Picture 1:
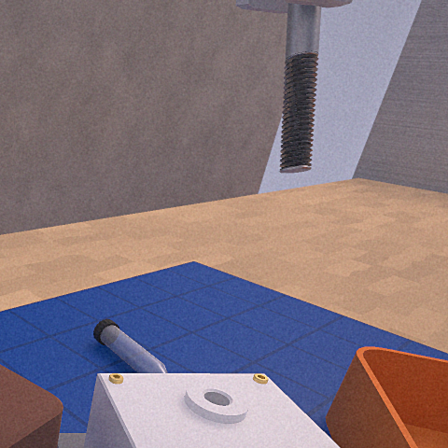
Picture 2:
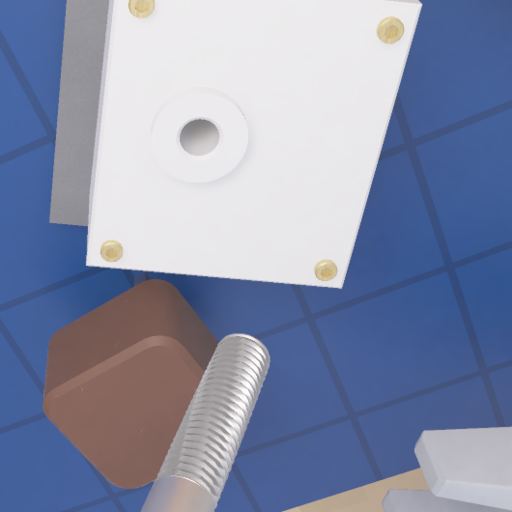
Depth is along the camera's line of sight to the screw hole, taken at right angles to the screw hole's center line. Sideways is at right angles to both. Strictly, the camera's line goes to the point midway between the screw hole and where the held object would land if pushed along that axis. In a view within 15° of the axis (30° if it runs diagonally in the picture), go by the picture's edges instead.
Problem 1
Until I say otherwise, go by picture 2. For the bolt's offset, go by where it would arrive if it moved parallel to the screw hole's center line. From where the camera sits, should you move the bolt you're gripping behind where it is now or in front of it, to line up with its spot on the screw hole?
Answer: Behind
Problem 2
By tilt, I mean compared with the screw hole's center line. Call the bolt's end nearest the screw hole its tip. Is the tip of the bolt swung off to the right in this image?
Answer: Yes.
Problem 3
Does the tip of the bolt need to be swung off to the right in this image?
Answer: No.
